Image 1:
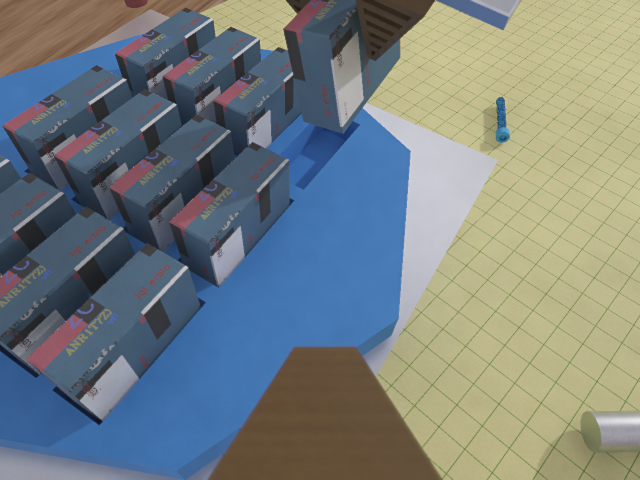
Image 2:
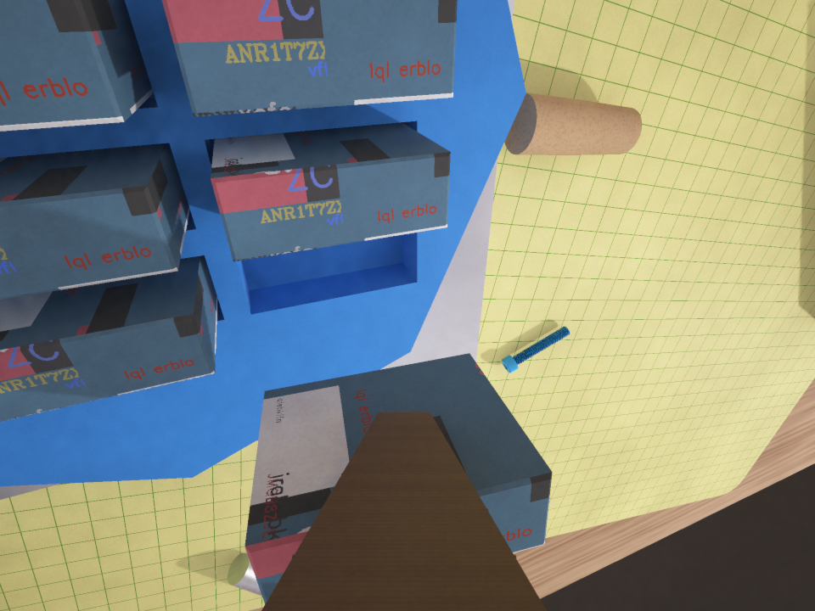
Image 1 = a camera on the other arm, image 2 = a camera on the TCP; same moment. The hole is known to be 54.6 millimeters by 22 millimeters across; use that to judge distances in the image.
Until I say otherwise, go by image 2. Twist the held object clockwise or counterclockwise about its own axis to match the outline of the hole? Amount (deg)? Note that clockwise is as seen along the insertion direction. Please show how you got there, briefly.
Across its leading end, its midline runs from (275, 419) to (466, 381)
Matched to the hole, that would run from (275, 418) to (466, 382)
So it's rolled about 1° counterclockwise
Answer: clockwise, 1°
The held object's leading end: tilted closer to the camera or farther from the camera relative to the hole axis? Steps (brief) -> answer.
Leading end at (374, 399)
10 mm back along its center line: (381, 425)
If it were straight, that would be at (386, 429)
The difference has a component of 4.9 px closer to the camera
At about 2.69 px/mm, that's 4.9 / 2.69 = 1.8 mm
Its back end leans asin(1.8 / 10) = 10° that way, so its leading end points farther from the camera
Answer: farther
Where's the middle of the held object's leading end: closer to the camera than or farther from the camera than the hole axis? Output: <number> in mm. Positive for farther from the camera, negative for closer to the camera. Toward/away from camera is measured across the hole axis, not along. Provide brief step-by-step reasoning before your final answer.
Image 2: leading end at (374, 399), hole at (334, 268)
Image 1: leading end at (354, 89), hole at (314, 146)
Let g be the gap along the axis, d the offset away from image 2's camera, and s the offset to the right in image 2
s ≈ -3.5 mm
In image 2 it looks 34.9 mm out along the axis: 0.5 g + 0.87 d + 0.02 s = 34.9
In image 1 it looks 24.3 mm out along the axis: 0.73 g - 0.2 d + 0.66 s = 24.3
Solving: g = 41.0 mm, d = 16.6 mm
Answer: 16.6
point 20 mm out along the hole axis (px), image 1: (316, 114)
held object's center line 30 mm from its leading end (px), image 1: (347, 22)
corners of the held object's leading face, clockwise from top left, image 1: (363, 51), (398, 59), (342, 133), (306, 122)
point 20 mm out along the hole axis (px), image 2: (349, 301)
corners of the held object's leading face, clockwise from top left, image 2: (268, 391), (466, 354), (466, 407), (282, 445)
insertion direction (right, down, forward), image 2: [-0.33, -0.53, 0.79]
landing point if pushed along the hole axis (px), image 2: (341, 312)
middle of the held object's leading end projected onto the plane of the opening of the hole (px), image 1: (344, 159)
